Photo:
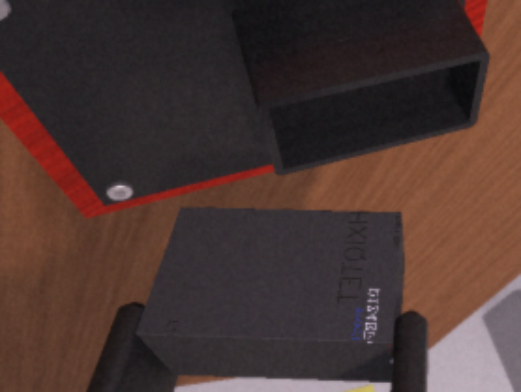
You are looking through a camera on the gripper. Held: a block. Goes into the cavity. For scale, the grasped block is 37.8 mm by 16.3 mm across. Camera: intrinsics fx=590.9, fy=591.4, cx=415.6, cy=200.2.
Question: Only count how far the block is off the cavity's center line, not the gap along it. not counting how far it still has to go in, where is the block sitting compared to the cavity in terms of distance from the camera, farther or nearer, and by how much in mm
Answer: farther, 4 mm
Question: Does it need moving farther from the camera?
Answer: No.
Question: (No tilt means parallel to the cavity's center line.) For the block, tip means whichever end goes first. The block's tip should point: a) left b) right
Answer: a
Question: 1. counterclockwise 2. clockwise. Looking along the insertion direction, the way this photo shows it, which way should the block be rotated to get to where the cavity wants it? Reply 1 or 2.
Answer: 2
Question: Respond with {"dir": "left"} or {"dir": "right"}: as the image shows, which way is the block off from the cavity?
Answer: {"dir": "left"}
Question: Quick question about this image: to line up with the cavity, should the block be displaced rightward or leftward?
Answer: It should be displaced rightward.
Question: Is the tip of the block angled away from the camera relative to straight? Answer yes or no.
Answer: yes
